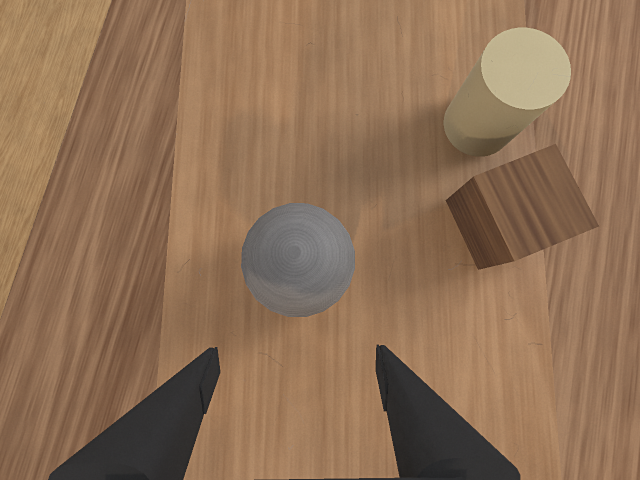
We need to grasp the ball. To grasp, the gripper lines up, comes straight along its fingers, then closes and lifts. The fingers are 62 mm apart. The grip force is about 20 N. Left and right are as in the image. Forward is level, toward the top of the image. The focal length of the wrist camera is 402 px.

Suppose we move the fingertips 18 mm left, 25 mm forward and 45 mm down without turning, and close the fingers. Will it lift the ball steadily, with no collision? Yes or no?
No

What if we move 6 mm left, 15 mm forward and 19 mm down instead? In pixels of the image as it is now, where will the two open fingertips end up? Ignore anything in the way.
(218, 320) and (357, 318)

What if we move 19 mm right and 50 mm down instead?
(279, 347) and (399, 345)
